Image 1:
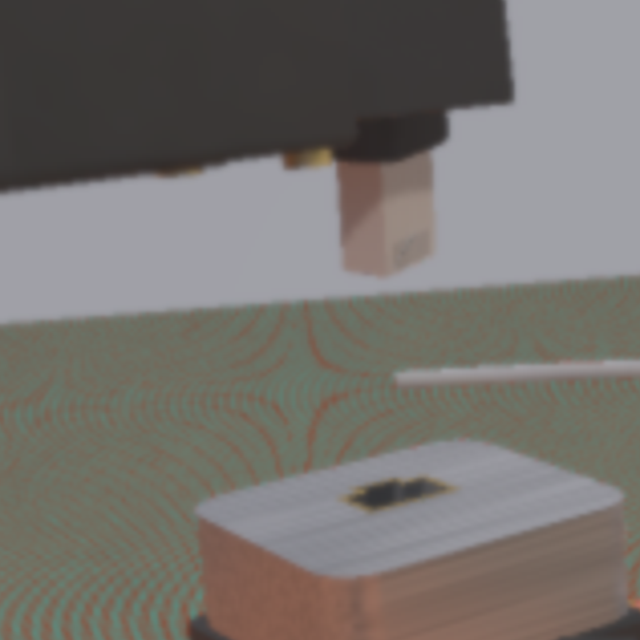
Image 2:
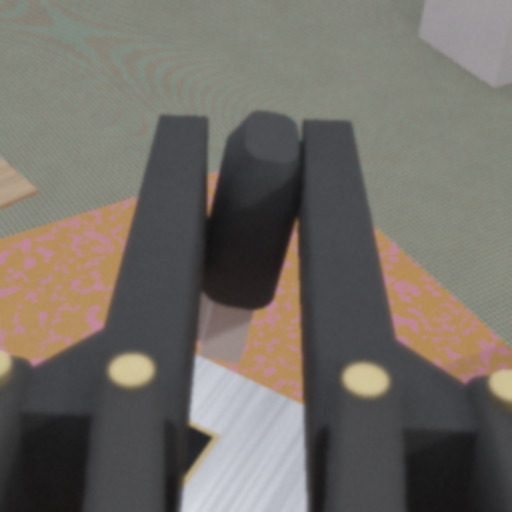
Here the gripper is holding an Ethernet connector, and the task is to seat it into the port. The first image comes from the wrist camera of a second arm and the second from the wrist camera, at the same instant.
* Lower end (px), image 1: x=390, y=263
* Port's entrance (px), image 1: x=398, y=494
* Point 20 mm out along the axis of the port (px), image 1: x=386, y=350
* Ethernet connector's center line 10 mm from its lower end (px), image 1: x=386, y=187
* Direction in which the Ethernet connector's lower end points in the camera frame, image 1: [-0.01, 0.92, 0.39]
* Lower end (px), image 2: x=221, y=333
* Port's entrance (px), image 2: x=180, y=450
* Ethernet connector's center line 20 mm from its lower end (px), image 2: x=243, y=245
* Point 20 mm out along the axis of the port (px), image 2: x=189, y=369
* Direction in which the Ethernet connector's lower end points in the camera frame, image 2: [-0.17, 0.83, 0.53]
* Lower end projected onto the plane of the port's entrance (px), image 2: x=204, y=471
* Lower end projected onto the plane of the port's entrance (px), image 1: x=410, y=506

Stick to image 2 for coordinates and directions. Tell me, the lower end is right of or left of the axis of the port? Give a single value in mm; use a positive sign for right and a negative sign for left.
5

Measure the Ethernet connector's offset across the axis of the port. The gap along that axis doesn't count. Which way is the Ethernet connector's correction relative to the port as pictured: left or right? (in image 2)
Left

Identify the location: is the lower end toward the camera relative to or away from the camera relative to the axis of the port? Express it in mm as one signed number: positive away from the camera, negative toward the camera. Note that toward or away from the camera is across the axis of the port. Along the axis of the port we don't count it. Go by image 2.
-4

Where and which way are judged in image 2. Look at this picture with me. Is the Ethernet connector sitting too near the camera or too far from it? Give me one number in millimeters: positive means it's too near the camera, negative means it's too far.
+4 mm

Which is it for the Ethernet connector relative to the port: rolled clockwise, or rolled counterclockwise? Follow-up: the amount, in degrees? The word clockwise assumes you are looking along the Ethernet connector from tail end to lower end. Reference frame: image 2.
Counterclockwise, 25.8 degrees

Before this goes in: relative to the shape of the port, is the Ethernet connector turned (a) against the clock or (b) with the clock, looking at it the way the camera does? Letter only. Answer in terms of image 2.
a

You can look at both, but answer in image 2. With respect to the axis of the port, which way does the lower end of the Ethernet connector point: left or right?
Left

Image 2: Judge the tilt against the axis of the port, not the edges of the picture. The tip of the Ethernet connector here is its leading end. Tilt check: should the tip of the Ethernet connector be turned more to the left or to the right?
right

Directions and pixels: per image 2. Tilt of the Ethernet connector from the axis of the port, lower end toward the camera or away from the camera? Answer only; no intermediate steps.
Away
